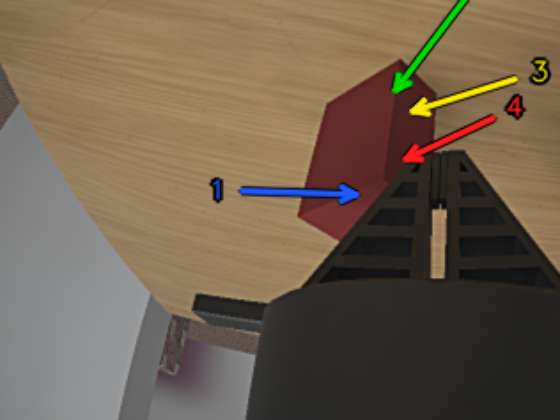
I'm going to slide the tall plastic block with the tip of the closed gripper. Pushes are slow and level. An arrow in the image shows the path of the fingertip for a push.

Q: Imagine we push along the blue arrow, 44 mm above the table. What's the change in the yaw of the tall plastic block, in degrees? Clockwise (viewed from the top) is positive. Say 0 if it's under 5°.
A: -36
